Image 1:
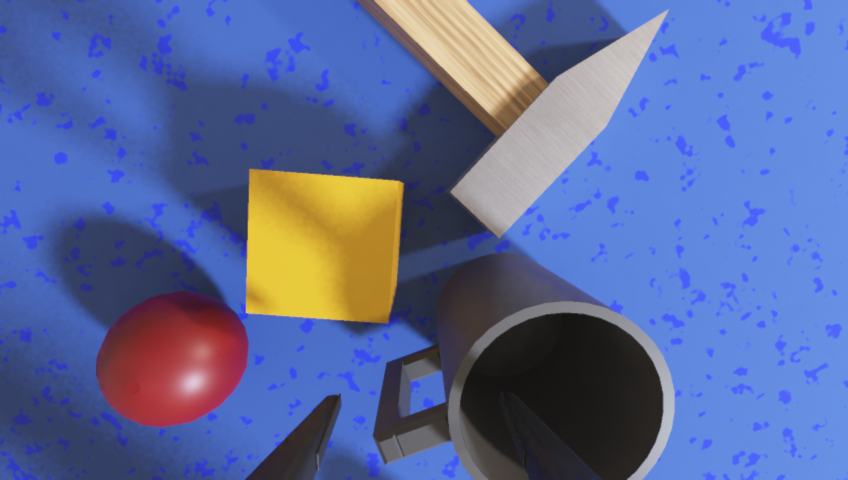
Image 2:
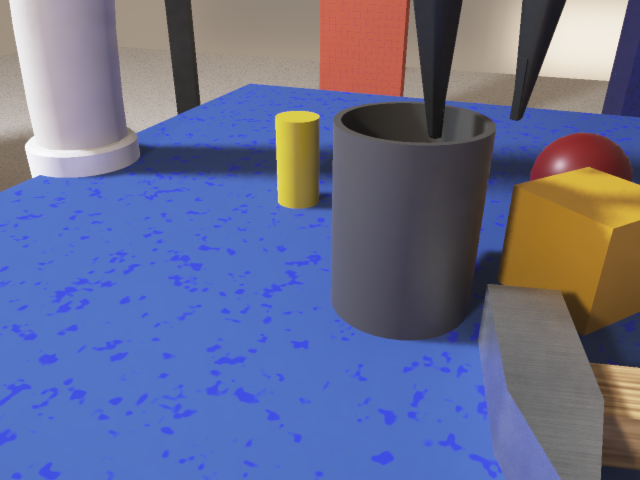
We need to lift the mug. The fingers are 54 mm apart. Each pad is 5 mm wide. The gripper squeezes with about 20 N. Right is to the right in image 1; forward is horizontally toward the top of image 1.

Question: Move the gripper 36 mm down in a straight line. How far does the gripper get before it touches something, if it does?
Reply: All the way
